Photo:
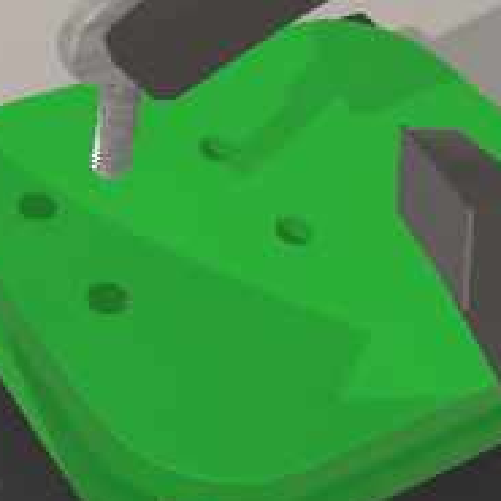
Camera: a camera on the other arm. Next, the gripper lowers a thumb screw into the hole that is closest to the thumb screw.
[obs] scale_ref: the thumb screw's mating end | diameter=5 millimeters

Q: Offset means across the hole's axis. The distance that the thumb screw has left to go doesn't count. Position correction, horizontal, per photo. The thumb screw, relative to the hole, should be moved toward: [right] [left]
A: Right
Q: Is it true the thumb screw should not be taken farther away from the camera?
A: No
